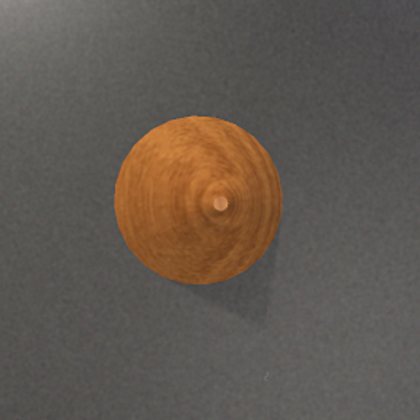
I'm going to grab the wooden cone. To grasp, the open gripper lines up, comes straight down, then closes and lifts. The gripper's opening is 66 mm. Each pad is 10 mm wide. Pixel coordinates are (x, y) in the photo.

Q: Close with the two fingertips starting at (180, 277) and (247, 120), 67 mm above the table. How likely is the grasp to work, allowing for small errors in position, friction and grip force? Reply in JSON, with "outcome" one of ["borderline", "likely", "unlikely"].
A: {"outcome": "borderline"}
